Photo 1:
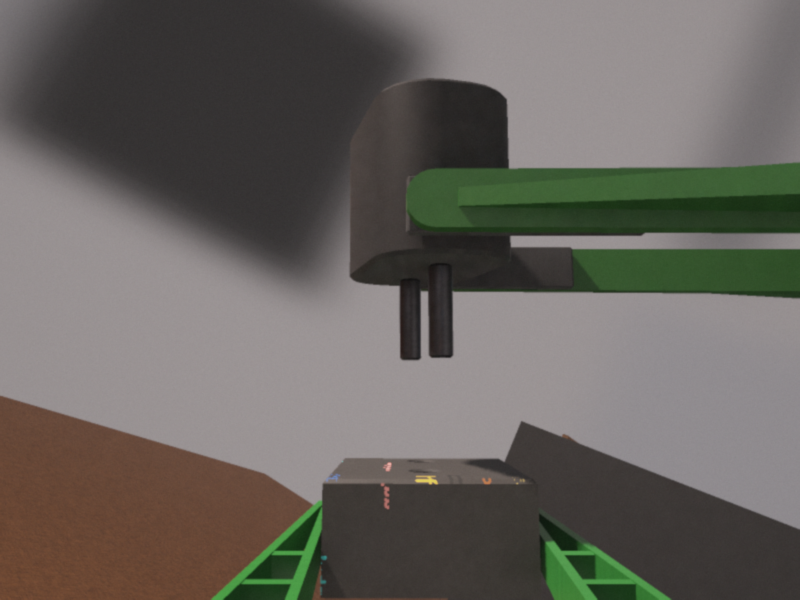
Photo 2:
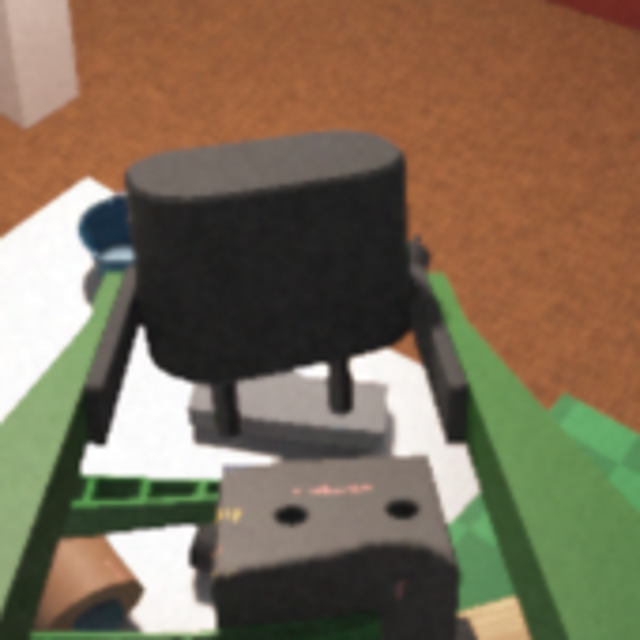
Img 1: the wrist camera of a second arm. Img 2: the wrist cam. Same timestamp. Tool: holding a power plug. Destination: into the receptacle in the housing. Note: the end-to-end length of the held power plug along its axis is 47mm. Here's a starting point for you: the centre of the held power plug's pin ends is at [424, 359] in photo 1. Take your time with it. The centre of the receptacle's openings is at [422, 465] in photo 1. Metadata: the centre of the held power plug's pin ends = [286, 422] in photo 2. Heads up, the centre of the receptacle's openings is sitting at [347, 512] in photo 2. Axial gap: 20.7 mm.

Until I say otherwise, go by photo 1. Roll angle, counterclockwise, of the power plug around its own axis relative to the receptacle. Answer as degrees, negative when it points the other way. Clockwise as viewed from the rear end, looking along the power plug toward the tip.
15
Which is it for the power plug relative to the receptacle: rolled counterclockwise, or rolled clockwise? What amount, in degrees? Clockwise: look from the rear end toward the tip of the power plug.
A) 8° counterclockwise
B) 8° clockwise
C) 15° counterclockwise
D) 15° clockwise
C
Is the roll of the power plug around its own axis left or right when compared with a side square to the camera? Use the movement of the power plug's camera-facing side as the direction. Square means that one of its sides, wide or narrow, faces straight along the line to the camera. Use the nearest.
Right
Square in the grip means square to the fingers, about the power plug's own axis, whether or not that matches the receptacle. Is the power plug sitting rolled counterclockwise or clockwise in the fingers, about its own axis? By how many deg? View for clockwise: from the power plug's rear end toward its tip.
Counterclockwise, 15°
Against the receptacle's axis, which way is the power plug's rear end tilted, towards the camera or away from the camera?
Towards
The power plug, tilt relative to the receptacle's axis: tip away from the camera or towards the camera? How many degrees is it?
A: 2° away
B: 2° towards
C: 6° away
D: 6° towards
A
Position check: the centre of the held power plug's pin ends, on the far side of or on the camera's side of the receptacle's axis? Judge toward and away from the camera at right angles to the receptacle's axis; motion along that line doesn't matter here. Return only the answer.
Camera's side
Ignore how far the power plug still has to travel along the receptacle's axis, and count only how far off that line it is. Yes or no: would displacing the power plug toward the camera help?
No
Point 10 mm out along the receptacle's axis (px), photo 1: [422, 414]
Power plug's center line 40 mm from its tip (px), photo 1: [423, 155]
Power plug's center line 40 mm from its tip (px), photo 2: [267, 201]
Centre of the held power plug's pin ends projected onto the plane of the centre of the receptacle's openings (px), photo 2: [290, 515]
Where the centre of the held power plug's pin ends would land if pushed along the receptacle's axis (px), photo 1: [425, 470]
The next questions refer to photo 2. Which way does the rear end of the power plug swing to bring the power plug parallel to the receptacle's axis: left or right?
Right
